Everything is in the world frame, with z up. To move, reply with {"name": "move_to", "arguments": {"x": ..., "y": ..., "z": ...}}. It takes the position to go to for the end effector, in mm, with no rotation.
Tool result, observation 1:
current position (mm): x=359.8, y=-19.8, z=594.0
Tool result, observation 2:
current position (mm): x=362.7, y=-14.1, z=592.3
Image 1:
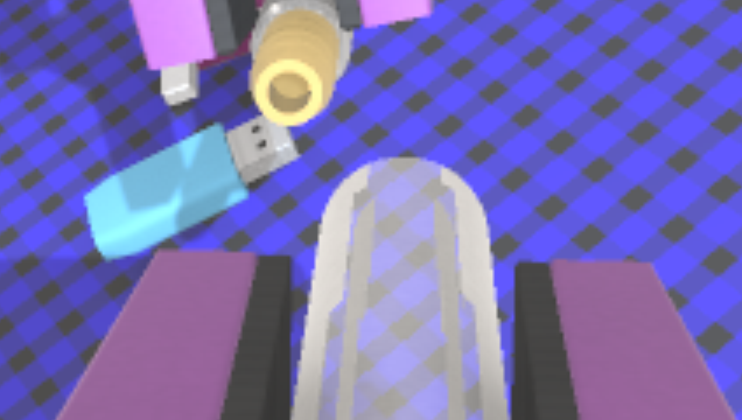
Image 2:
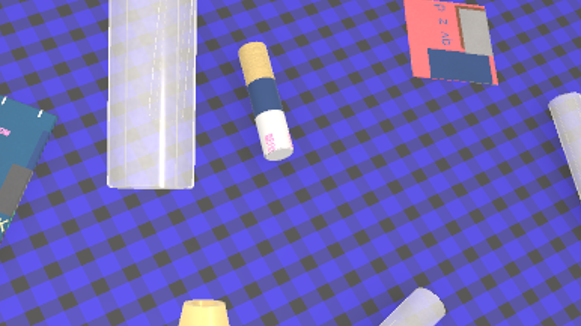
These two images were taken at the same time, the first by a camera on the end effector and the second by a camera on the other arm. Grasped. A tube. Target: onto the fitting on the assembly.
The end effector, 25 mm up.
{"name": "move_to", "arguments": {"x": 362.7, "y": -14.1, "z": 617.3}}
